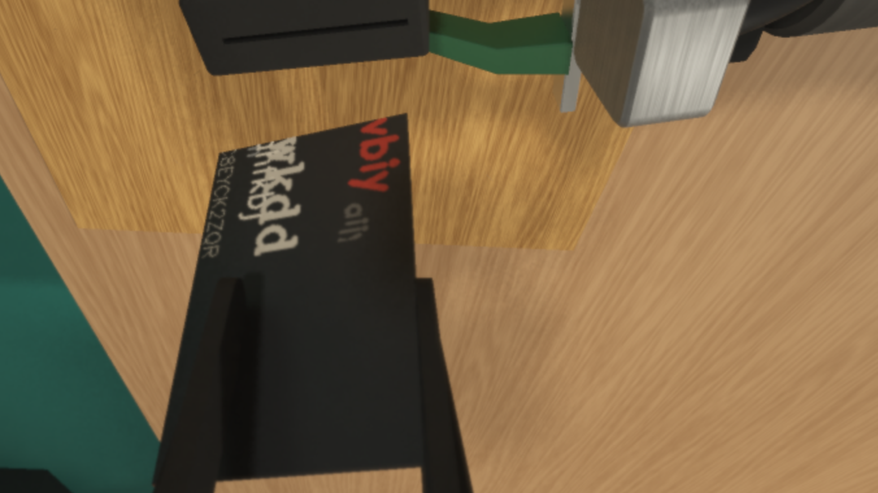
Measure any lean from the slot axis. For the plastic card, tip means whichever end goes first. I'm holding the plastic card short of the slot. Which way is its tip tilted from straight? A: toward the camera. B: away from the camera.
A
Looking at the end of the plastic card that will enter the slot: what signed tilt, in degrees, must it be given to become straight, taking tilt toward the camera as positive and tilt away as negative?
-4°
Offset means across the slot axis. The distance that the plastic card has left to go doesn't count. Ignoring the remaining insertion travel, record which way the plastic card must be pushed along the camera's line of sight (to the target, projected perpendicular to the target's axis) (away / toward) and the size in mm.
Toward, 11.0 mm
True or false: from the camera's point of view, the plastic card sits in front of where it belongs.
False
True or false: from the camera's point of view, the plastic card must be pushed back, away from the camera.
False
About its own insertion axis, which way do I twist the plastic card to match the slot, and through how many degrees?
Clockwise, through 8 degrees.
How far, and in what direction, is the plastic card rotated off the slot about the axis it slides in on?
8 degrees counterclockwise
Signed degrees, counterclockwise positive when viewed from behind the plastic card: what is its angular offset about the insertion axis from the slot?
+8
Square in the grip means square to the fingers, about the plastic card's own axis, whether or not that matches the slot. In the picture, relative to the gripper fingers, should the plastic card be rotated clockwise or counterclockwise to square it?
It should be rotated clockwise.
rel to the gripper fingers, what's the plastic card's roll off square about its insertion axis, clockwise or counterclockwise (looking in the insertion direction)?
counterclockwise
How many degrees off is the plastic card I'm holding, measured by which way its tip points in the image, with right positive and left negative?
-5°
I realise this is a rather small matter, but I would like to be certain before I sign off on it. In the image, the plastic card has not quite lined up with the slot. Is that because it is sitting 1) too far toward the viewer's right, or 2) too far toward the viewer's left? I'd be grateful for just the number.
1
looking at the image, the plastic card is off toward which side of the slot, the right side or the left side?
the right side
